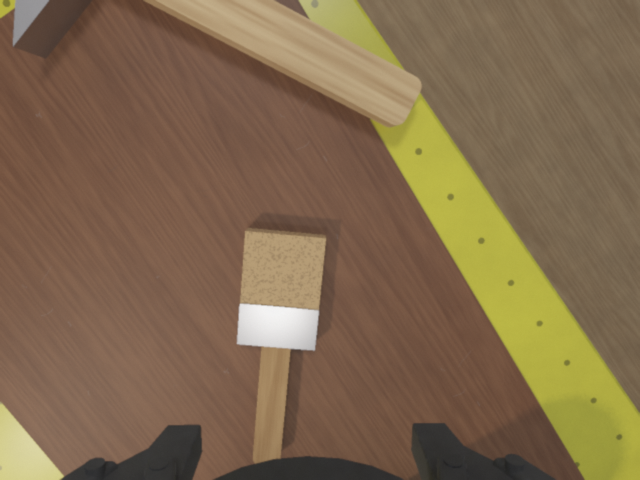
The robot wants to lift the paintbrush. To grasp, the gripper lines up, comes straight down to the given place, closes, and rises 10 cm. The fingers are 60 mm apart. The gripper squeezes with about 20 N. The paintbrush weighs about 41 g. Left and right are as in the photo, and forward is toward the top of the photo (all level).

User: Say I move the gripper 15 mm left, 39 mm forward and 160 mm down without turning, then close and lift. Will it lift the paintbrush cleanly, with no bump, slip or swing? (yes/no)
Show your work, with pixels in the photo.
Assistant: Open fingertips: (233, 221) and (332, 222)
Their height above the table: 6 mm
Way in: clear.
The fingers overlap it by 4 mm from their tips.
They only catch its edge, so the first finger pushes it aside.
Answer: no
